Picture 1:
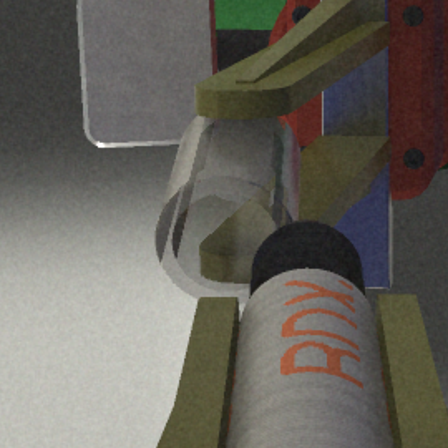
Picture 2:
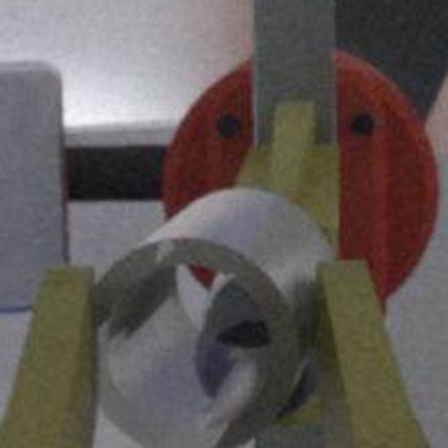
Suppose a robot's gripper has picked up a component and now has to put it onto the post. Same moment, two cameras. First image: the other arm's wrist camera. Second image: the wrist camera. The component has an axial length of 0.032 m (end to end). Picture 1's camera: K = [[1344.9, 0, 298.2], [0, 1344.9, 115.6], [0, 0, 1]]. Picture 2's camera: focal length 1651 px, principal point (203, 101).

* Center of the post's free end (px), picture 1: (306, 259)
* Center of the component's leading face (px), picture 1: (225, 243)
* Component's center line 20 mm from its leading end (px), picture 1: (234, 188)
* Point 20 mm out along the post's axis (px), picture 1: (305, 215)
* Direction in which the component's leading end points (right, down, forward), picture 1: [-0.02, 0.34, -0.94]
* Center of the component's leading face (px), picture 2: (245, 279)
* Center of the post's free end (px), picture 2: (256, 371)
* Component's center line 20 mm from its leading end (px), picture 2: (212, 318)
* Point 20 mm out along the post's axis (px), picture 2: (246, 416)
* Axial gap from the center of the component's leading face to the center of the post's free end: 5.3 mm
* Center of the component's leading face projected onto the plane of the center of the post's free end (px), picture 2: (247, 271)
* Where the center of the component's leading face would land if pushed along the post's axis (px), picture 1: (223, 255)
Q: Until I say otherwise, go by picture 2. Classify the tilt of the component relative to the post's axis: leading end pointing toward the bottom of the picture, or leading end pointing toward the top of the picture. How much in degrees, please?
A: 1° up
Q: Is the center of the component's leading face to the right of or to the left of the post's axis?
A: Left
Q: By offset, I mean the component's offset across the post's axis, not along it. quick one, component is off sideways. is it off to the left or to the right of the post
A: to the left
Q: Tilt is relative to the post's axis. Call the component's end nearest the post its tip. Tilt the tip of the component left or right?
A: Left
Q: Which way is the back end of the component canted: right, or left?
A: It's canted left.
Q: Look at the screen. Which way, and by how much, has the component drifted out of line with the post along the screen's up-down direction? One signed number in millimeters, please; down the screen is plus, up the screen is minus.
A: -11.4 mm
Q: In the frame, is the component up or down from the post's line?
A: It's up from the line in the frame.
